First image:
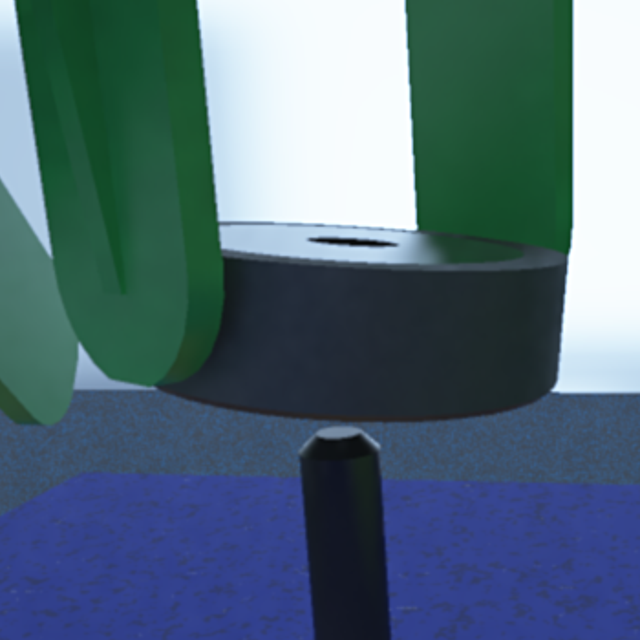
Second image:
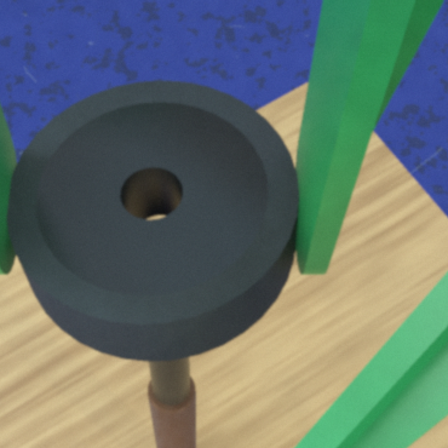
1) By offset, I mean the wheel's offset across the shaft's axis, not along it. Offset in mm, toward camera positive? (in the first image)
2 mm
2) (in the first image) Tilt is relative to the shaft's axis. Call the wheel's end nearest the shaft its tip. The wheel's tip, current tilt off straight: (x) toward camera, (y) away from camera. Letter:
y
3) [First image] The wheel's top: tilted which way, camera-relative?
Toward the camera.
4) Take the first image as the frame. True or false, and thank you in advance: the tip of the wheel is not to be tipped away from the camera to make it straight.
True
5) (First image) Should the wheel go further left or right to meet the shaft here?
left
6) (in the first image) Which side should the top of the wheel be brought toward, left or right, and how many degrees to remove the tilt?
Left, 6°
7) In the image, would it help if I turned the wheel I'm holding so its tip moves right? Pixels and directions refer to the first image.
Yes
